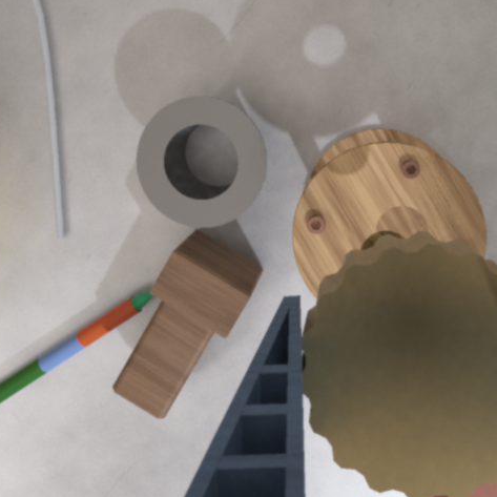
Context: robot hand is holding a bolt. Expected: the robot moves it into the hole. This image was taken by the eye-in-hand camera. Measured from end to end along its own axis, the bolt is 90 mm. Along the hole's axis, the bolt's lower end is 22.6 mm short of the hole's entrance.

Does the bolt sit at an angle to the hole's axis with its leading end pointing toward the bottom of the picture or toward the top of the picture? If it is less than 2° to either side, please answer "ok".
Down
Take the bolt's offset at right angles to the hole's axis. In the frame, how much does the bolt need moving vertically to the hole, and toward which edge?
2.1 mm, toward the top edge
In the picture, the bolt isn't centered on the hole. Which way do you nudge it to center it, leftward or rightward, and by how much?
Rightward, 6.4 mm
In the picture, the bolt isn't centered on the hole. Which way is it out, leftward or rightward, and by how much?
Leftward, 6.4 mm
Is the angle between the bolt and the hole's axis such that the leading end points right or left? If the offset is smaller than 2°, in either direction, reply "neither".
neither
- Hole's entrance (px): [401, 231]
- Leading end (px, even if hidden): [385, 256]
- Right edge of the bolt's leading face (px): [410, 257]
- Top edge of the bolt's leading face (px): [385, 232]
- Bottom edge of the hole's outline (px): [401, 257]
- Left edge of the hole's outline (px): [375, 231]
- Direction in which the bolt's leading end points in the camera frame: [0.07, 0.02, 1.00]
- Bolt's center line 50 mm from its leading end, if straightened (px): [397, 322]
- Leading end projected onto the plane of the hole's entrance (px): [382, 237]
